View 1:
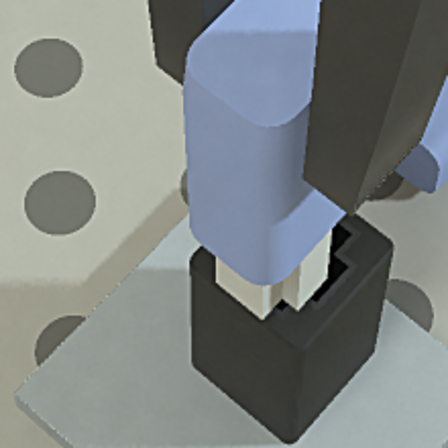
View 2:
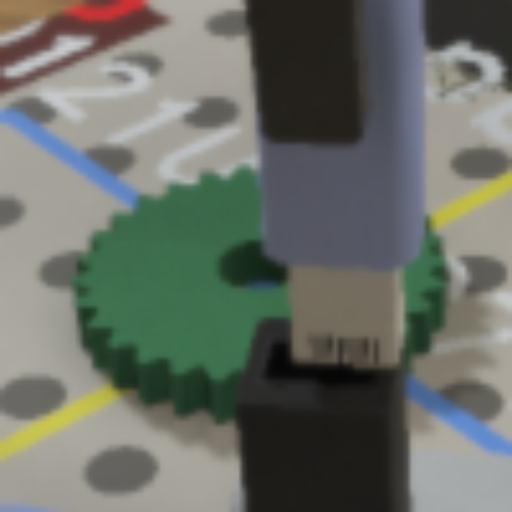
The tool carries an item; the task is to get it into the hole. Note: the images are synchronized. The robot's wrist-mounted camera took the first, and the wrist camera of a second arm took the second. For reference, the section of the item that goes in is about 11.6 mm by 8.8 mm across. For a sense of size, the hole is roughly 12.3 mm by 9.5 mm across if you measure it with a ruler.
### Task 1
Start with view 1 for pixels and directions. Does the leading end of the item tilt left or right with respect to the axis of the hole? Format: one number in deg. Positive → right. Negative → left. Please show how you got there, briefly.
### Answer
Leading end at (273, 264)
30 mm back along its center line: (278, 138)
If it were straight, that would be at (282, 135)
The difference has a component of 4.0 px left
At about 10.33 px/mm, that's 4.0 / 10.33 = 0.4 mm
Its rear end leans asin(0.4 / 30) = 1° that way, so its leading end points right
=> +1
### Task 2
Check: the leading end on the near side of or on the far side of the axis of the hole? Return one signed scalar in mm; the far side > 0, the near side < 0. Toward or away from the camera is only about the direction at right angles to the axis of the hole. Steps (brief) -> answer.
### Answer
View 1: leading end at (273, 264), hole at (292, 252)
View 2: leading end at (349, 347), hole at (320, 362)
Let g be the gap along the axis, d the offset away from view 1's camera, and s the offset to the right in view 1
s ≈ -1.9 mm
In view 1 it looks -1.5 mm out along the axis: 0.42 g + 0.91 d + 0.01 s = -1.5
In view 2 it looks 1.5 mm out along the axis: 0.79 g - 0.26 d + 0.55 s = 1.5
Solving: g = 2.3 mm, d = -2.7 mm
=> -2.7
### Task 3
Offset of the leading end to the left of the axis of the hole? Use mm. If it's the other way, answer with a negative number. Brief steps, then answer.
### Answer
Leading end at (273, 264), hole at (292, 252)
Gap along the axis ≈ 2.3 mm
Pushed straight in, it lands at (273, 273)
Its miss has a component of 17.5 px left
Scale that way ≈ 9.0 px/mm
Offset = 17.5 / 9.0 = 1.9 mm
=> +1.9
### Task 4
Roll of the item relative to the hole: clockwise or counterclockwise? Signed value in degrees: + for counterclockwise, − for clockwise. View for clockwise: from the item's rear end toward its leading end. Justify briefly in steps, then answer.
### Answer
Across its leading end, its midline runs from (243, 240) to (304, 289)
Matched to the hole, that would run from (243, 240) to (304, 289)
So it's rolled about 0°
=> 0
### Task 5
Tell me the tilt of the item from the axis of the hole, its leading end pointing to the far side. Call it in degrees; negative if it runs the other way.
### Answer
+1
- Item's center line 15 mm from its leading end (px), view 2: (345, 237)
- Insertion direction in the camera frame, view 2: [0.04, 0.87, 0.50]
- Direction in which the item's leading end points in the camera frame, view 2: [0.03, 0.86, 0.50]
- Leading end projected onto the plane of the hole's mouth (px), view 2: (350, 364)
